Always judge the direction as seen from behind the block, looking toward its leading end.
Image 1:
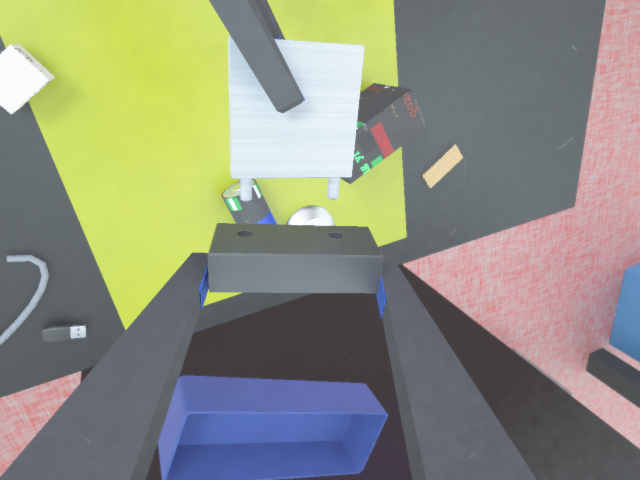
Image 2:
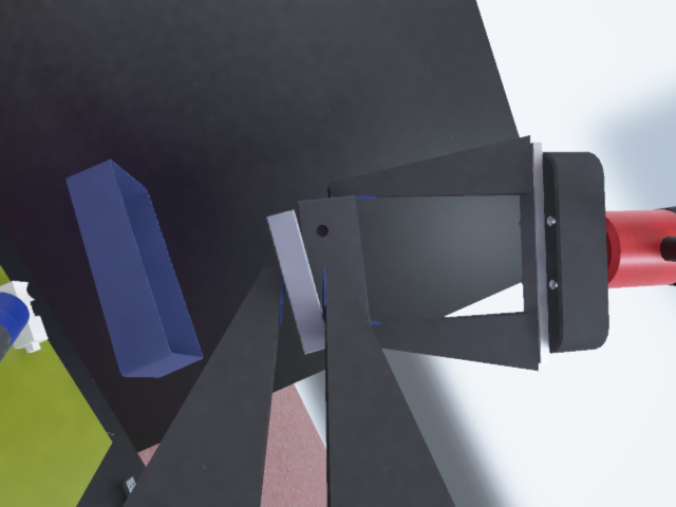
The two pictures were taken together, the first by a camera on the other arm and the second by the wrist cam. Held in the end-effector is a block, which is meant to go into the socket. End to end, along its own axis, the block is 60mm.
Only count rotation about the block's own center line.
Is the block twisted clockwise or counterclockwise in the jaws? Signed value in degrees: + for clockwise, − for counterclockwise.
-18

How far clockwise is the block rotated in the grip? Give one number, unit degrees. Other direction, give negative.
-18
